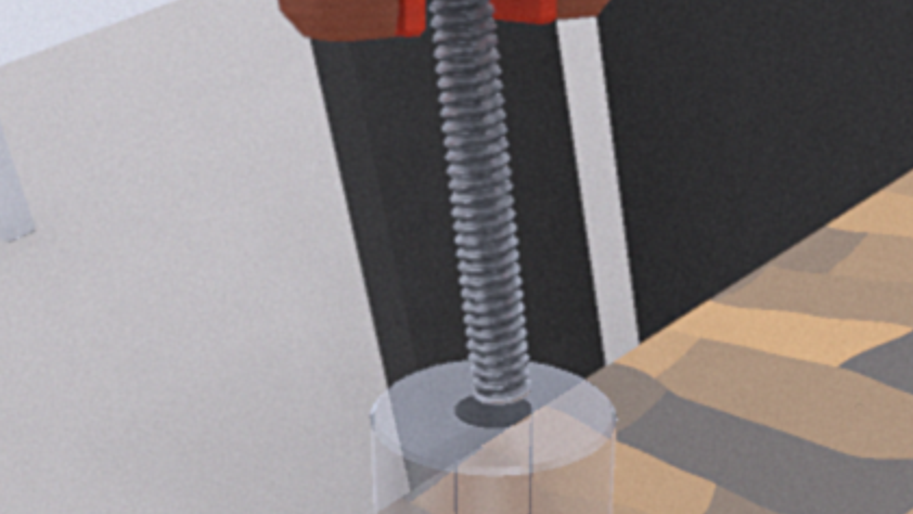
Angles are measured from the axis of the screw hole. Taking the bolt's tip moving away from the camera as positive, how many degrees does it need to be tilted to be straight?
2°

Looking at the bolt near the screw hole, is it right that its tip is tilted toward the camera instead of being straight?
Yes

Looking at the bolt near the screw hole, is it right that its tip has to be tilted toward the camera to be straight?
No

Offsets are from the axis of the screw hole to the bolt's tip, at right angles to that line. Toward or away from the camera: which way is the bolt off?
Toward the camera

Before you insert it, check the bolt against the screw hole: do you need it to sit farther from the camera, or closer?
Farther

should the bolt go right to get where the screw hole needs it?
no

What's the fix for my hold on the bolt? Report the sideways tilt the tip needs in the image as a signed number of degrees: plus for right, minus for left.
-6°

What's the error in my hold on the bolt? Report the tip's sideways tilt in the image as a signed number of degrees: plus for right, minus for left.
6°
